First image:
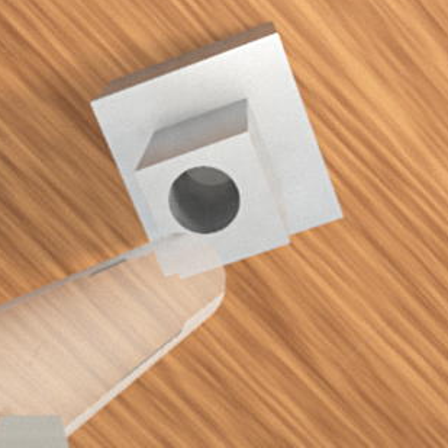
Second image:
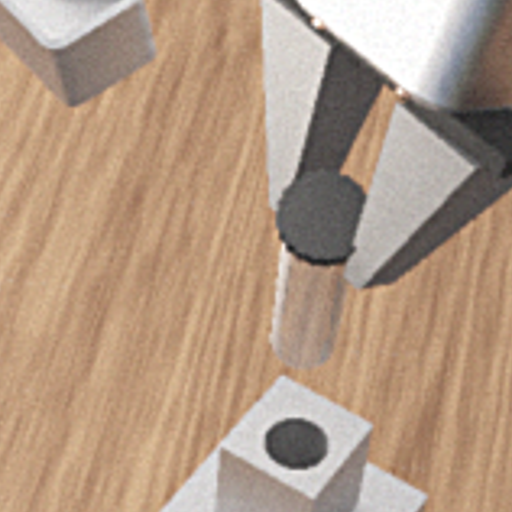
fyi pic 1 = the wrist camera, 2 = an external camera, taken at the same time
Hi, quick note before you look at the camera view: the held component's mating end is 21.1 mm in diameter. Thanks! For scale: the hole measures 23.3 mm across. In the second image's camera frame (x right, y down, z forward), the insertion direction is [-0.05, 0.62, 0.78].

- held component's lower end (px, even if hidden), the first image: (184, 277)
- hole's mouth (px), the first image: (204, 200)
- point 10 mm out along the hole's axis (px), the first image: (202, 212)
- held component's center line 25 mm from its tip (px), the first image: (137, 305)
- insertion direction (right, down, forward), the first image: [0.03, -0.22, 0.97]
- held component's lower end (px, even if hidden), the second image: (303, 339)
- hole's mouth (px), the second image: (296, 443)
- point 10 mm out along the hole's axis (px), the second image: (298, 426)
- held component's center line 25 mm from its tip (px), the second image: (308, 313)
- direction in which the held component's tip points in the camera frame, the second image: [-0.01, 0.29, 0.96]
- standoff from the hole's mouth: 59 mm
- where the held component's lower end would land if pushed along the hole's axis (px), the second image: (288, 451)
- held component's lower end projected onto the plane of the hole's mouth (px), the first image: (200, 187)
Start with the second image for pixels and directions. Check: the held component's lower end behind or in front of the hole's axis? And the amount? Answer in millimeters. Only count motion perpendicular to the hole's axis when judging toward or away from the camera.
in front, 4 mm
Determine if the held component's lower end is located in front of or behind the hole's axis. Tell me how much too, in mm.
in front, 4 mm
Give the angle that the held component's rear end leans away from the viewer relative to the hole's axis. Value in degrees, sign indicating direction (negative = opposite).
-22
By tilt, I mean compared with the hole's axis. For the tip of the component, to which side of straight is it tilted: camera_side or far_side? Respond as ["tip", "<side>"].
["tip", "far_side"]
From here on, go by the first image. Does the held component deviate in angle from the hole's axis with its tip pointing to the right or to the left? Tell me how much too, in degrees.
right, 19°
